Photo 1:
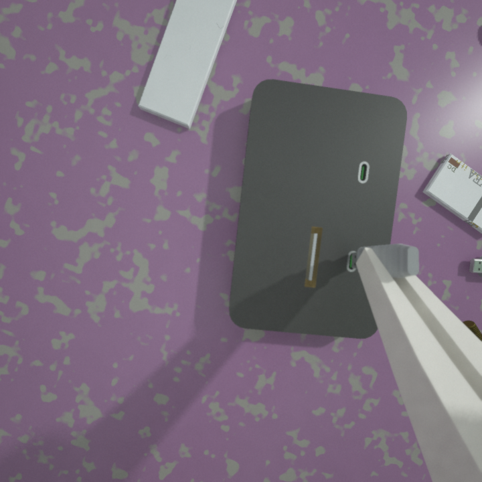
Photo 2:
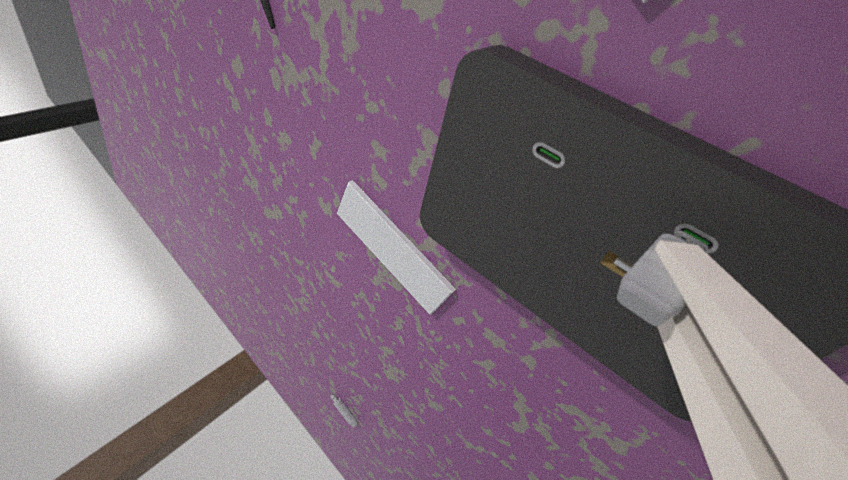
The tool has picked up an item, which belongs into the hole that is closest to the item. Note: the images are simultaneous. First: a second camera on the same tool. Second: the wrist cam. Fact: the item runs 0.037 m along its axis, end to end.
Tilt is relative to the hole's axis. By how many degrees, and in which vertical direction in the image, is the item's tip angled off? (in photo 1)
6° down
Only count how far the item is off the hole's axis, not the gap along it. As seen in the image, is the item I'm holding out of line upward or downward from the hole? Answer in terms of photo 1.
upward
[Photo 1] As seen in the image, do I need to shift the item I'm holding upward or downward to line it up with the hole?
downward
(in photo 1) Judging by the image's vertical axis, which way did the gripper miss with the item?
Up
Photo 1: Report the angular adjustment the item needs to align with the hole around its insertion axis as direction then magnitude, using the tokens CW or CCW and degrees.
CW 4
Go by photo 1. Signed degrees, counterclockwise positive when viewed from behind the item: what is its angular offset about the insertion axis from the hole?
+4
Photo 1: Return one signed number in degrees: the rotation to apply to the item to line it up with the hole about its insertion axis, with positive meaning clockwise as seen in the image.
4
